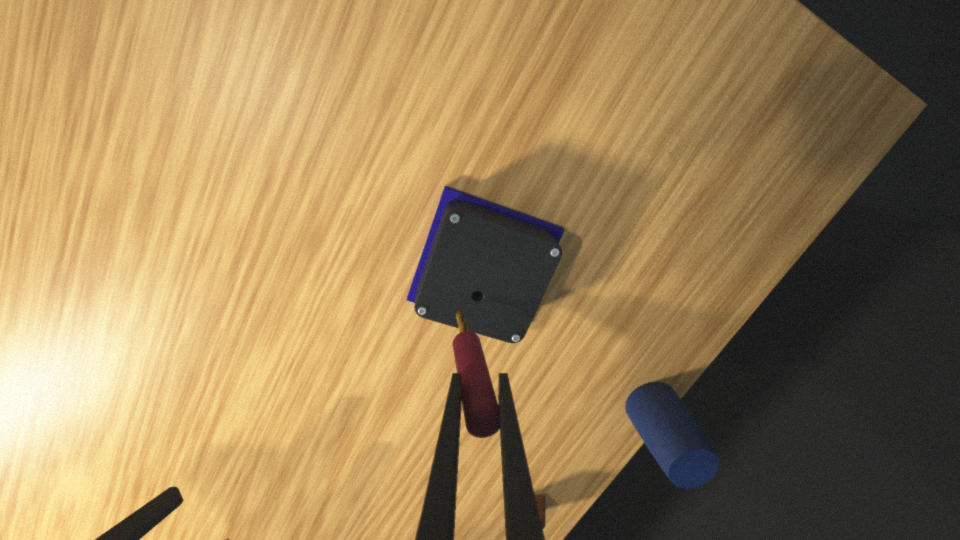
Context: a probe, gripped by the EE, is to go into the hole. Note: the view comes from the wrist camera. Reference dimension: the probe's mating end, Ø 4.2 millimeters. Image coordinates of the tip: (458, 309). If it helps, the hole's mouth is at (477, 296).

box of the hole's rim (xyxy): [472, 291, 483, 301]
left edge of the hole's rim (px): (472, 297)
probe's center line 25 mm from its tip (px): (464, 333)
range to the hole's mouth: 25.9 cm
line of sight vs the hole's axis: 26°
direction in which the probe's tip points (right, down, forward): [-0.15, -0.37, 0.92]
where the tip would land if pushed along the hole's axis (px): (457, 287)
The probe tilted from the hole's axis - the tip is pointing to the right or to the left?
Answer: left
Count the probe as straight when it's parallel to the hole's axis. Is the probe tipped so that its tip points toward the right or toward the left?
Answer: Its tip points toward the left.
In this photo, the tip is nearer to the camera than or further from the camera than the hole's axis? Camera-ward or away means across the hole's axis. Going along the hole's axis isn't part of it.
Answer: nearer
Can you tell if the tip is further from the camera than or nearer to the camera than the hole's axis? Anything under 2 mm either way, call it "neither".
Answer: nearer
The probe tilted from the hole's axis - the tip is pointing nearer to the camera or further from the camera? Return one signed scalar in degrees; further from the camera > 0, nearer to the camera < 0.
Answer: 0
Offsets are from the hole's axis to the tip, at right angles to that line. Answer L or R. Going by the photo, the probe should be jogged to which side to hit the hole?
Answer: R
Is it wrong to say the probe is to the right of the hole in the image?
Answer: Yes
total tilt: 5°
